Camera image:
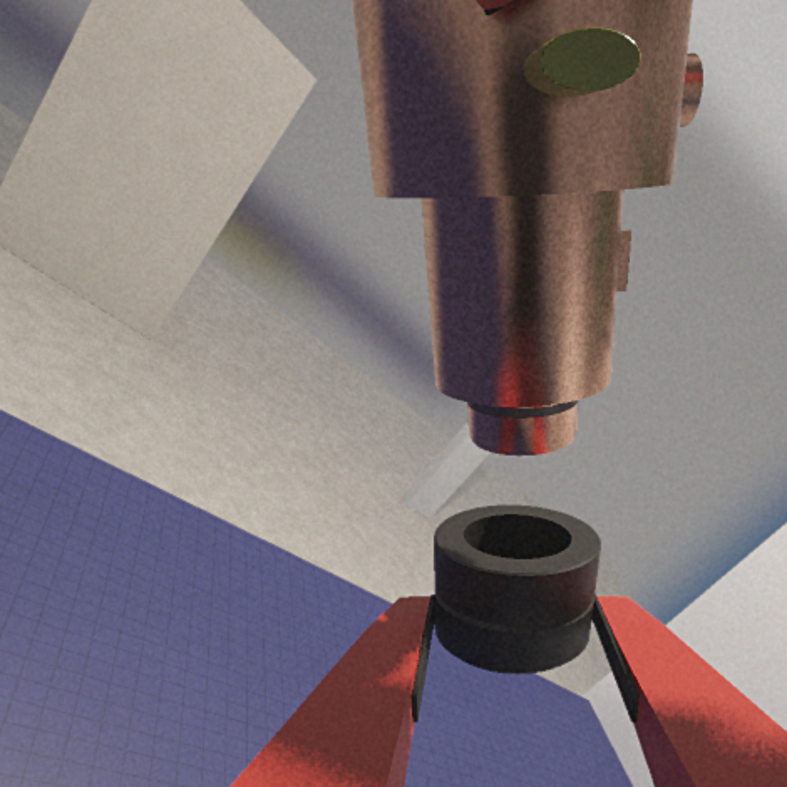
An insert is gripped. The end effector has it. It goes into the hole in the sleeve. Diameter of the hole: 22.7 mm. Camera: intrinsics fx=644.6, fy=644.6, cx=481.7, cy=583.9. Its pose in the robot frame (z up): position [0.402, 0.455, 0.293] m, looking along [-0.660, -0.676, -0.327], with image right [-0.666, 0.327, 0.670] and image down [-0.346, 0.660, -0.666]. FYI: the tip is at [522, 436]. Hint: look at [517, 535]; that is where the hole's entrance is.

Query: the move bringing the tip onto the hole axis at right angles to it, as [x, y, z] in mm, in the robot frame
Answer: [-2.5, -4.6, 0.5]
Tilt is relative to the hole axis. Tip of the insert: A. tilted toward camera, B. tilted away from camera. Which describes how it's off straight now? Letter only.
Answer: B
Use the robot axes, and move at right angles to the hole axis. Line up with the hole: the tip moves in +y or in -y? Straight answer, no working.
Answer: -y
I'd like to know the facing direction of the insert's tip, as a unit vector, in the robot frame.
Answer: [-0.68, 0.19, -0.71]
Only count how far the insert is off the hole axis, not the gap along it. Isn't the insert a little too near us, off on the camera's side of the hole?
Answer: Yes
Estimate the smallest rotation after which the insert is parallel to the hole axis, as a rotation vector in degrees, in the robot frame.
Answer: [2, -5, -3]
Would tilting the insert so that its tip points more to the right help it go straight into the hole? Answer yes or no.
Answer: no
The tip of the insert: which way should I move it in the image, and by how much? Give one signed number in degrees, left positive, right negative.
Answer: 3.4°
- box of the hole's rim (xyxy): [463, 514, 571, 559]
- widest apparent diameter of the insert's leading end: 102 px
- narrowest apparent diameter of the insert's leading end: 36 px
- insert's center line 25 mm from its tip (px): [522, 289]
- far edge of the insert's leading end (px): [523, 419]
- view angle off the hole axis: 65.9°
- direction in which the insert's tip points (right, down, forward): [0.04, 0.84, 0.55]
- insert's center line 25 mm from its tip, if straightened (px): [531, 288]
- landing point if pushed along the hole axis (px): [516, 545]
